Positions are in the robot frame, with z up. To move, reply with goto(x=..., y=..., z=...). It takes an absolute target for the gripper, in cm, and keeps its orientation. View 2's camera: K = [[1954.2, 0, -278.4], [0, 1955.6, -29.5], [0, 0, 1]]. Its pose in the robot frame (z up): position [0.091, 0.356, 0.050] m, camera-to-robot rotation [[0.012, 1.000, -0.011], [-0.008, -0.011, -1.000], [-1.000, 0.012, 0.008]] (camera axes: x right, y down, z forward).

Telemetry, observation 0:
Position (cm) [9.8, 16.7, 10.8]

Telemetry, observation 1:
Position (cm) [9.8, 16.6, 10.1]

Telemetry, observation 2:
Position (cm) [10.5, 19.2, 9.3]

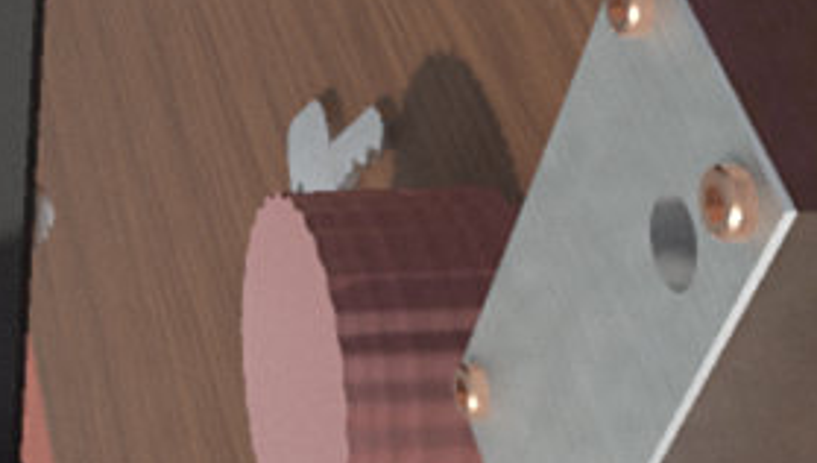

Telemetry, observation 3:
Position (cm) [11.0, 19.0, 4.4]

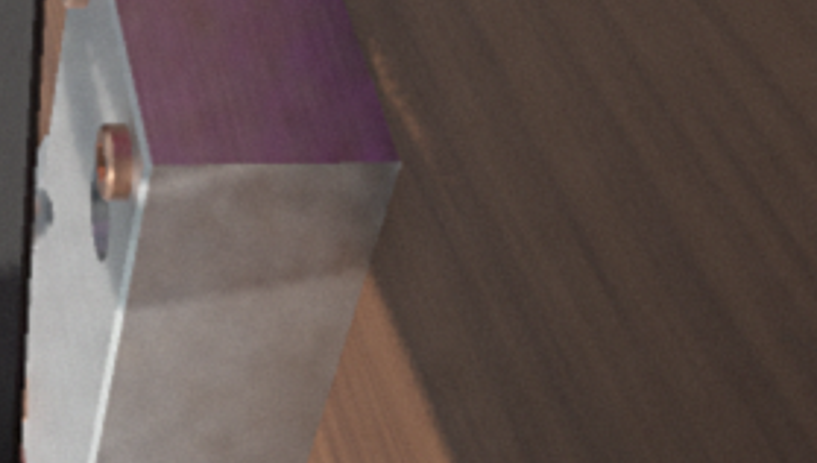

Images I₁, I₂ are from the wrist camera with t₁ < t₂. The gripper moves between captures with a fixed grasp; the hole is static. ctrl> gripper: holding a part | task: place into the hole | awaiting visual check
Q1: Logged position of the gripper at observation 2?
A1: [10.5, 19.2, 9.3]
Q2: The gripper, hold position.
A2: goto(x=11.0, y=19.0, z=4.4)
